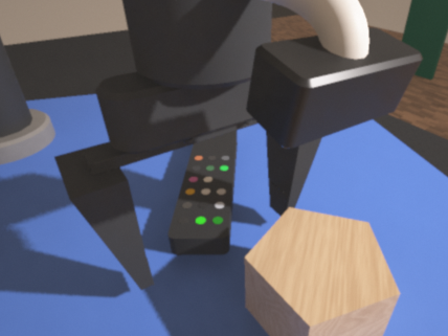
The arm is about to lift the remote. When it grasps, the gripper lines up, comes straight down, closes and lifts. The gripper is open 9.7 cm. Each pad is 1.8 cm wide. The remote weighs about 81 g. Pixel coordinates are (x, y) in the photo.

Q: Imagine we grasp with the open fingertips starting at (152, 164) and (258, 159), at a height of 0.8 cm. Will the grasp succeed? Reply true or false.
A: true
